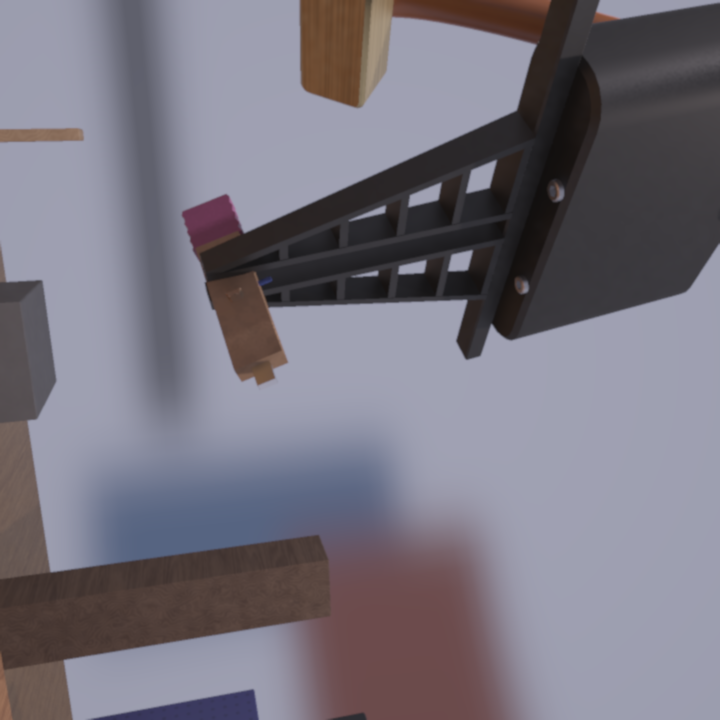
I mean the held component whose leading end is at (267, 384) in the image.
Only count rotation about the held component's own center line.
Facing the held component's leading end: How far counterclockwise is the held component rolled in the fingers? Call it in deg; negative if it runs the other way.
14
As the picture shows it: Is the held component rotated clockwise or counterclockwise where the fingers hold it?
counterclockwise
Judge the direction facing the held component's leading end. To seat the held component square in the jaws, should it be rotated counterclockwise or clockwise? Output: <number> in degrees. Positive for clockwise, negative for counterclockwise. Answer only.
14
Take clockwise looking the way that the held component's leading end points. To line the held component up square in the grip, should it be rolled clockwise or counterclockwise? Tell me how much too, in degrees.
counterclockwise, 14°
